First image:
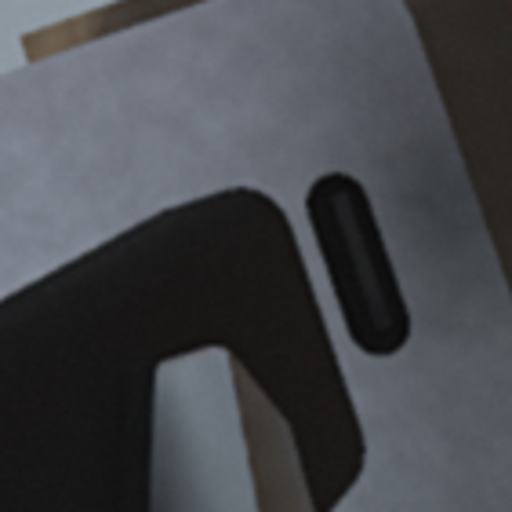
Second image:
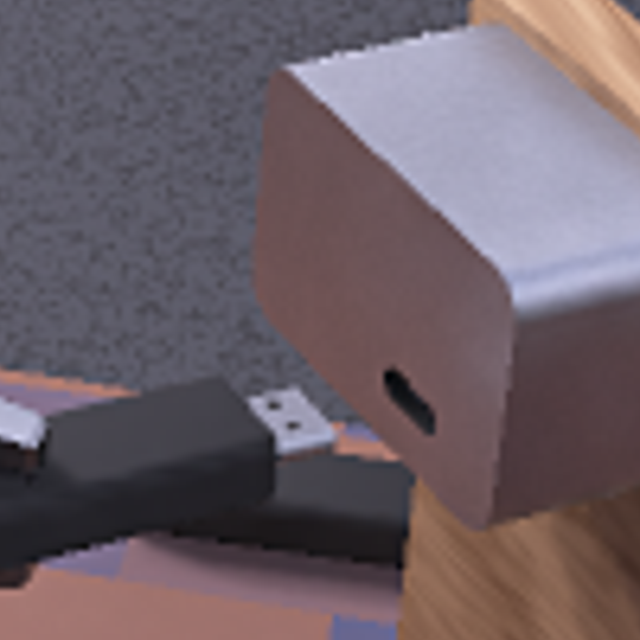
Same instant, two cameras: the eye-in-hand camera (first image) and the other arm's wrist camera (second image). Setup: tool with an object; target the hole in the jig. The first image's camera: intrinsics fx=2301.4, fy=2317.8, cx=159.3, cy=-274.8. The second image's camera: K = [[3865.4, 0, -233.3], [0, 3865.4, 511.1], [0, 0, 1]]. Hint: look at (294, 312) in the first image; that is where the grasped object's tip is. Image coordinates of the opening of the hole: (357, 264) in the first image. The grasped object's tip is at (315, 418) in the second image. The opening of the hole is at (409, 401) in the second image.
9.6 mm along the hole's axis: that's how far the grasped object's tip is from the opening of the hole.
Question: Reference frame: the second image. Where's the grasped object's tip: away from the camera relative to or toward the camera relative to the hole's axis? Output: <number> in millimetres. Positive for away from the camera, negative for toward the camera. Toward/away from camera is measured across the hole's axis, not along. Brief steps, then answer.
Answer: The second image: leading end at (315, 418), hole at (409, 401)
The first image: leading end at (294, 312), hole at (357, 264)
Let g be the gap along the axis, d the offset away from the second image's camera, and s the offset downward in the second image
s ≈ -0.6 mm
In the second image it looks 8.3 mm out along the axis: 0.89 g + 0.46 d = 8.3
In the first image it looks -0.2 mm across the axis (down is positive): 0.96 d - 0.29 s = -0.2
Solving: g = 9.5 mm, d = -0.4 mm
So: -0.4
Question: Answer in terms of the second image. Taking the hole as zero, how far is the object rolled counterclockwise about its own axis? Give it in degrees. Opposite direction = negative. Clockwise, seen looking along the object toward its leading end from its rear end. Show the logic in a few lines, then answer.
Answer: Across its leading end, its midline runs from (314, 430) to (316, 406)
Matched to the hole, that would run from (314, 430) to (316, 406)
So it's rolled about 0°
So: 0
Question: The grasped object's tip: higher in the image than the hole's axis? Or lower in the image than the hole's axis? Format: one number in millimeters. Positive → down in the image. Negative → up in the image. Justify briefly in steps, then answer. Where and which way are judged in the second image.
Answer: Leading end at (315, 418), hole at (409, 401)
Gap along the axis ≈ 9.6 mm
Pushed straight in, it lands at (410, 394)
Its miss has a component of 6.2 px up in the image
Scale that way ≈ 11.3 px/mm
Offset = 6.2 / 11.3 = 0.5 mm
So: -0.5
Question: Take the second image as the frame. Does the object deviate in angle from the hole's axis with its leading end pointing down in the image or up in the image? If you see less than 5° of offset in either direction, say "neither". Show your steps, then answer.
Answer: Leading end at (315, 418)
20 mm back along its center line: (111, 470)
If it were straight, that would be at (111, 469)
The difference has a component of 0.8 px down in the image
At about 11.62 px/mm, that's 0.8 / 11.62 = 0.1 mm
Its rear end leans asin(0.1 / 20) = 0° that way
So: neither
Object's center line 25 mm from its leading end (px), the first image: (104, 470)
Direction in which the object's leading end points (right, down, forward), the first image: [0.31, 0.03, 0.95]
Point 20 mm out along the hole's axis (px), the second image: (209, 451)
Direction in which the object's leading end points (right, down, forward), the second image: [0.92, -0.23, 0.31]
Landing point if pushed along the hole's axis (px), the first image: (345, 268)
